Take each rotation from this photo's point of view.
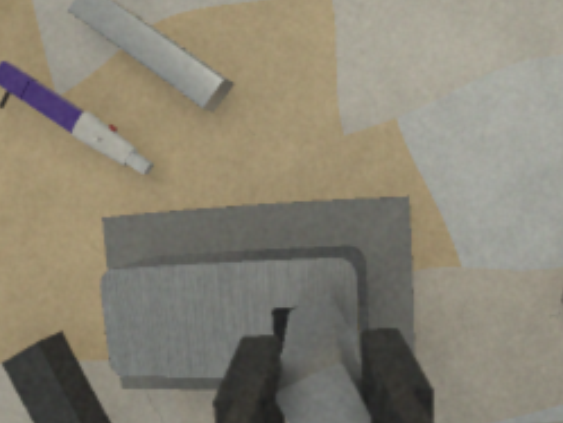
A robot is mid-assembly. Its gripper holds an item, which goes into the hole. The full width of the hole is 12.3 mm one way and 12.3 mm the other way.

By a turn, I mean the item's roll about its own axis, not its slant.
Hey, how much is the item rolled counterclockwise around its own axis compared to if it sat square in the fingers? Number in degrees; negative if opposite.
24
